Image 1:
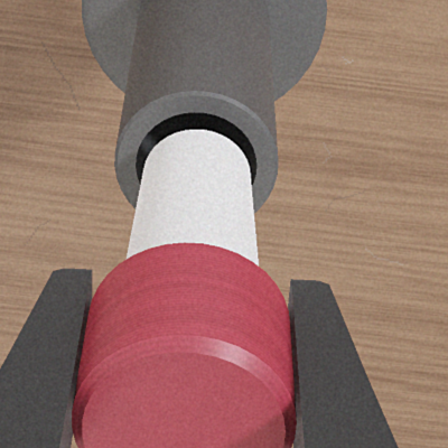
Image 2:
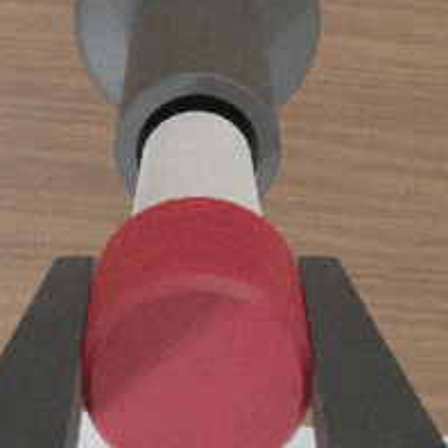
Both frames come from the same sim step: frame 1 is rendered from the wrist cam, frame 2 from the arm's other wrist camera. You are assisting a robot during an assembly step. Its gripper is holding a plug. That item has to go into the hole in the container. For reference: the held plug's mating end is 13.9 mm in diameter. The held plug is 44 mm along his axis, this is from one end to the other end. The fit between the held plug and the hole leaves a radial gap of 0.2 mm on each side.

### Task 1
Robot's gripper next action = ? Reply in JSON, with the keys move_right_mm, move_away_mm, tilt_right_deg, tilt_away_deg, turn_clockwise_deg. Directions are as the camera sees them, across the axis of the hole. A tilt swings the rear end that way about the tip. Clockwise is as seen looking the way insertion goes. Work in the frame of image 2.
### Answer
{"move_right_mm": 0.1, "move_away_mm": -0.1, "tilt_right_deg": 0, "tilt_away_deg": 0, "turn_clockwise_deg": 0}
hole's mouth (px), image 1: (196, 166)
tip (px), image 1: (196, 177)
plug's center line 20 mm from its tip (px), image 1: (191, 274)
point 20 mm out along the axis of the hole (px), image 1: (191, 260)
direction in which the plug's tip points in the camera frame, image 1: [0.01, -0.51, 0.86]
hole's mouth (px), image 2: (197, 152)
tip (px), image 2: (196, 162)
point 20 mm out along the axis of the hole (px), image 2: (197, 233)
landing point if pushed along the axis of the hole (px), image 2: (196, 153)
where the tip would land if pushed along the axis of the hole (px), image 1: (197, 166)
